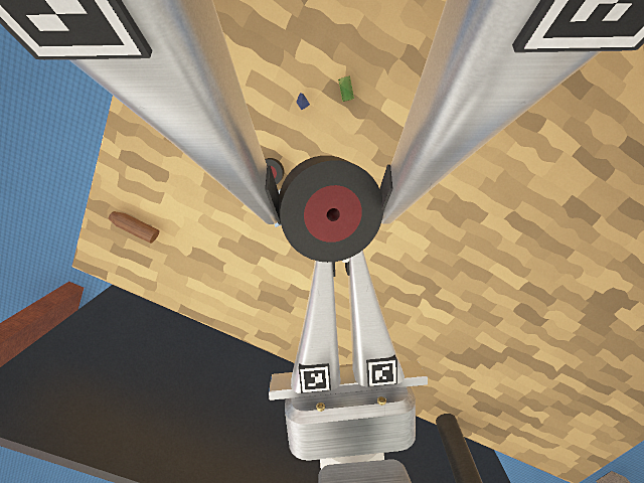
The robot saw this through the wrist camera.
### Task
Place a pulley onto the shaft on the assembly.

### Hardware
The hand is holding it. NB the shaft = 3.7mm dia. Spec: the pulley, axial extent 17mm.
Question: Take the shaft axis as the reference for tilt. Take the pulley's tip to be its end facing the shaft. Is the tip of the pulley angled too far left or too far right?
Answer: Too far left

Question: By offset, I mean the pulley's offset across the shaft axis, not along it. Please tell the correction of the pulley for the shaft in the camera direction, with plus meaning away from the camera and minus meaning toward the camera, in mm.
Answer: +28 mm

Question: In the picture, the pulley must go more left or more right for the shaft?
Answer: More right

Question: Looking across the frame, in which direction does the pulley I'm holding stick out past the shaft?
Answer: To the left.
